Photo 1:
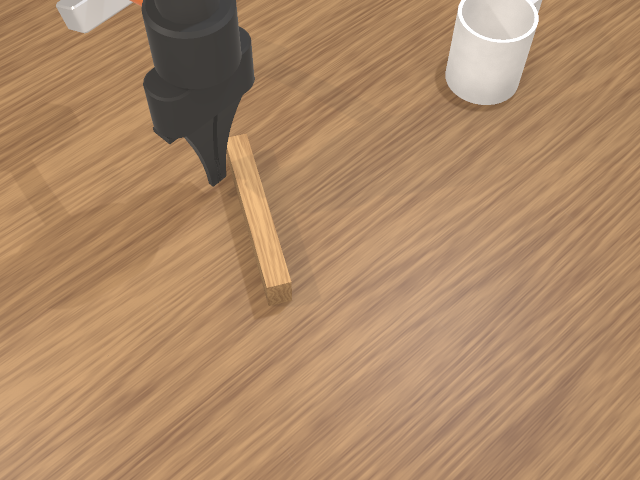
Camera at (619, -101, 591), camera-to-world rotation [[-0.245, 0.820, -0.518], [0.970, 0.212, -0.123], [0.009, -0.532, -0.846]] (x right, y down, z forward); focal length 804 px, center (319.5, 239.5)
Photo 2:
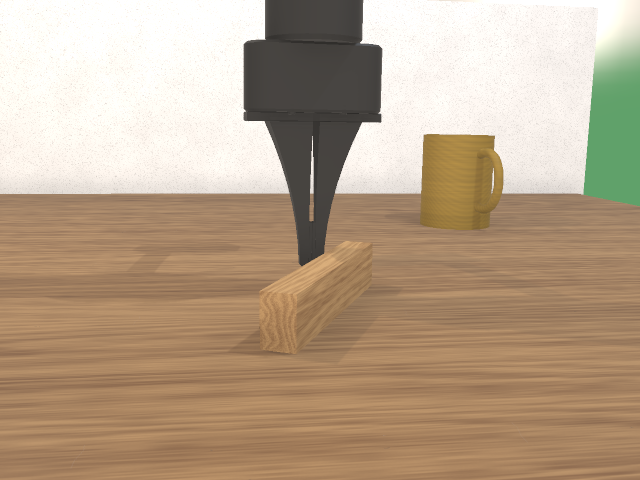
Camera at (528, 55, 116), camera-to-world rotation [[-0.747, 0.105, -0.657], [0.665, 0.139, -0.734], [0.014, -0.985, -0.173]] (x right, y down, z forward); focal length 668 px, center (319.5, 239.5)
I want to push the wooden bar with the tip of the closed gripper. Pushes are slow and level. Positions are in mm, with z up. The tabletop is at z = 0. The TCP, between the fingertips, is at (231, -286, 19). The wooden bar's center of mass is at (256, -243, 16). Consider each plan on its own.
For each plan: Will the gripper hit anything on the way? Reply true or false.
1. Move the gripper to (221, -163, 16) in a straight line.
true
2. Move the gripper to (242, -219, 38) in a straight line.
true
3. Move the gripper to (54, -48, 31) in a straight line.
true
